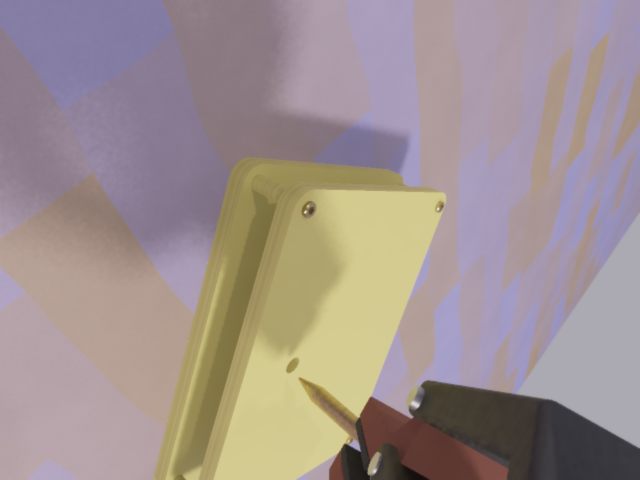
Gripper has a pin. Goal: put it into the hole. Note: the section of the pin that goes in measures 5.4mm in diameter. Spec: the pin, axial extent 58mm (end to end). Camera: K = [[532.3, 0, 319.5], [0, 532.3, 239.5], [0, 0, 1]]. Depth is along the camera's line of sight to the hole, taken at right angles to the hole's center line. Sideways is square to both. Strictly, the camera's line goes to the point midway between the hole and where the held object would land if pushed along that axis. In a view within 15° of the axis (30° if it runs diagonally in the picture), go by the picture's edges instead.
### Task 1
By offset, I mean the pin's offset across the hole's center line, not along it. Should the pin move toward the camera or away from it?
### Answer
away

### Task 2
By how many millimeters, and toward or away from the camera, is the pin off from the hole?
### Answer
4.0 mm toward the camera.

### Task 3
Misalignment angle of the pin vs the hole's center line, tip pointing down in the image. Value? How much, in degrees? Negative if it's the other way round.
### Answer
-3

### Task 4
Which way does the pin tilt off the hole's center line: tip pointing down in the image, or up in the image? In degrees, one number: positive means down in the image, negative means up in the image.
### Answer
-3

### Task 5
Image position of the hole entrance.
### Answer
[292, 365]

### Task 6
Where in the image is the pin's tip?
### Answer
[299, 378]

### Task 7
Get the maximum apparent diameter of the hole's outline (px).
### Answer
19

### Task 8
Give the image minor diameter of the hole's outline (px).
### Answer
9

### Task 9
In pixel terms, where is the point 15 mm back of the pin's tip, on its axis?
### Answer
[334, 409]

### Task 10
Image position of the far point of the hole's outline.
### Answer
[296, 368]

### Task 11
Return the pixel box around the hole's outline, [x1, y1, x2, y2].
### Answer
[286, 357, 299, 373]

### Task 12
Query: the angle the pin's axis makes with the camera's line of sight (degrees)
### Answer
65

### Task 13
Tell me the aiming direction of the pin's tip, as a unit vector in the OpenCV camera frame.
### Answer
[-0.71, -0.47, 0.53]

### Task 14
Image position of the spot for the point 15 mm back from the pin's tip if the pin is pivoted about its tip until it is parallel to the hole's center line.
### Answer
[335, 406]

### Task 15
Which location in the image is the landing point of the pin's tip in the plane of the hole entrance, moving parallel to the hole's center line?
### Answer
[284, 366]

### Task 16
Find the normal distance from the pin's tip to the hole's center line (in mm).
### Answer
4.4
